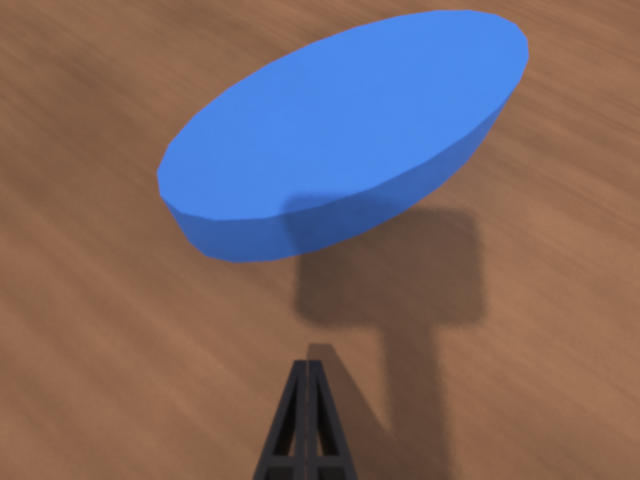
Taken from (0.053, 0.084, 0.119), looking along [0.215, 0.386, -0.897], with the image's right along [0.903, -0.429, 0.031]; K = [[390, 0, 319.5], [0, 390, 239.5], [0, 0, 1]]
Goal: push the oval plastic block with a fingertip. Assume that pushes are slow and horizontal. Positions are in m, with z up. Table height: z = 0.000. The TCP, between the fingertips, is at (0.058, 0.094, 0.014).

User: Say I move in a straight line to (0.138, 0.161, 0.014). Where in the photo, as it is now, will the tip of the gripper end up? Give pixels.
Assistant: (431, 107)

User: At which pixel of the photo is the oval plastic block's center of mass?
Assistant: (358, 128)

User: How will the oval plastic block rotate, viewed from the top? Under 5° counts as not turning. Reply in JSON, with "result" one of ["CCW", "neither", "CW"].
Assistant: {"result": "CCW"}
